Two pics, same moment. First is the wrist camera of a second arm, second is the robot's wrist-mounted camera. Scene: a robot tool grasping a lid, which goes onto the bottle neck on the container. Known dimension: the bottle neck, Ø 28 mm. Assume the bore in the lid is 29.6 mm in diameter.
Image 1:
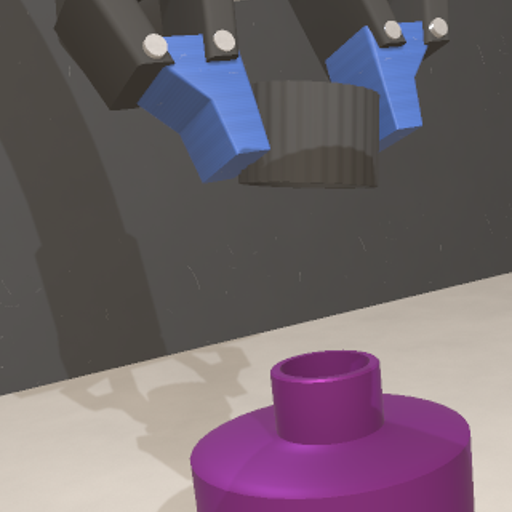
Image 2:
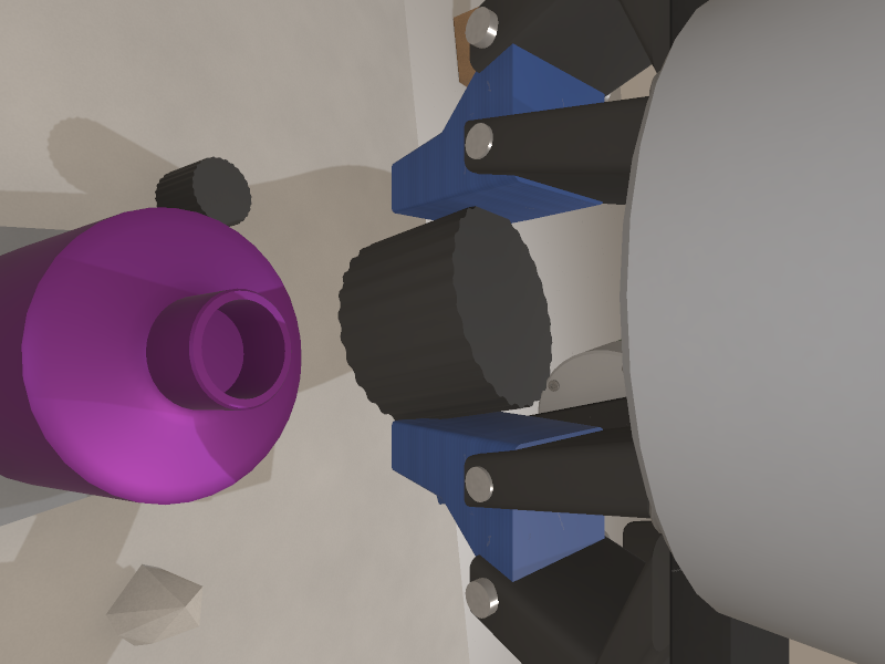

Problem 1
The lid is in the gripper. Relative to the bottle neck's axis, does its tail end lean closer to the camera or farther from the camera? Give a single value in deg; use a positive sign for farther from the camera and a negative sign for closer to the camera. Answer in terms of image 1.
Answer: 5
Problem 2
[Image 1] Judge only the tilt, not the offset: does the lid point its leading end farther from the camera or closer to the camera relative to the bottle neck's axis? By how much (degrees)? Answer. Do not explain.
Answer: Closer, 5 deg
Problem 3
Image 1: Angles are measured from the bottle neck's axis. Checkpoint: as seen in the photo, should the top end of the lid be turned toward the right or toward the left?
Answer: left
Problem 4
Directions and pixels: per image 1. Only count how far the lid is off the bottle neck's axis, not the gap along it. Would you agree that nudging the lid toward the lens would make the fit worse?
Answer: No
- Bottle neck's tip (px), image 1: [324, 364]
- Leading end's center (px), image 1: [308, 185]
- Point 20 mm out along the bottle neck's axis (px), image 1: [317, 287]
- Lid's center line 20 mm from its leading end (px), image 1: [309, 101]
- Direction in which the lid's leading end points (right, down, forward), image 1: [-0.02, 0.99, 0.12]
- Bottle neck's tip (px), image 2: [246, 348]
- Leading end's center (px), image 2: [403, 331]
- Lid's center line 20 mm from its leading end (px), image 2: [498, 307]
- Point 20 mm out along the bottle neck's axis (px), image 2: [309, 343]
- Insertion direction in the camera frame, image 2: [-0.85, 0.07, 0.52]
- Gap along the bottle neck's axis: 45.0 mm
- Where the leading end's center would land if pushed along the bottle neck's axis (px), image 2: [243, 345]
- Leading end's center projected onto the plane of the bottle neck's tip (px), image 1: [325, 362]
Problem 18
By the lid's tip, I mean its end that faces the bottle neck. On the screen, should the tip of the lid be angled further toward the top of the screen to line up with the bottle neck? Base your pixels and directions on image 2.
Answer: Yes
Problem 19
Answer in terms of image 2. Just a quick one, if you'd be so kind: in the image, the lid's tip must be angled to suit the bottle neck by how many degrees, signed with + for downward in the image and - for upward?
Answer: -8°
